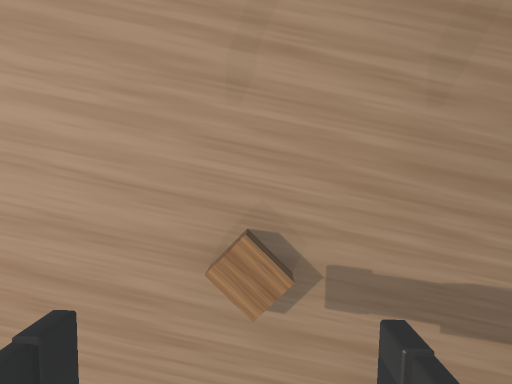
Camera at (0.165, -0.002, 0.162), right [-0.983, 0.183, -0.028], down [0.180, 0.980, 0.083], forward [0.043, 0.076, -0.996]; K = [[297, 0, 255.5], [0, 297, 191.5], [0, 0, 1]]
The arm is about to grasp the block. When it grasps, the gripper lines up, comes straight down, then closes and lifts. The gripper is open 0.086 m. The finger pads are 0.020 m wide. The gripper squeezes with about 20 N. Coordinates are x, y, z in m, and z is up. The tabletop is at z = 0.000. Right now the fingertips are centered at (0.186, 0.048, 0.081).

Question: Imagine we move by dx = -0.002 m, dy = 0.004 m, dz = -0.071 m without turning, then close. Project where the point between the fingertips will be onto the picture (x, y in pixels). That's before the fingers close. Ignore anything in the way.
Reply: (249, 275)

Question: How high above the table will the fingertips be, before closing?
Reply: 0.010 m

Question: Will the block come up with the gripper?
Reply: Yes

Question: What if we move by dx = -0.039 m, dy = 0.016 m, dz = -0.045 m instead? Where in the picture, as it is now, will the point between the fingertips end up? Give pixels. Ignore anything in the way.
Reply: (332, 308)

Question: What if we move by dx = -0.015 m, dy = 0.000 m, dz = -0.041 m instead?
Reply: (273, 286)

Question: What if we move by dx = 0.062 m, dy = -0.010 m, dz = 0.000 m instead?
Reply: (13, 353)

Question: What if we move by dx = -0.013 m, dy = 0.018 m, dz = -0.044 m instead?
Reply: (274, 323)
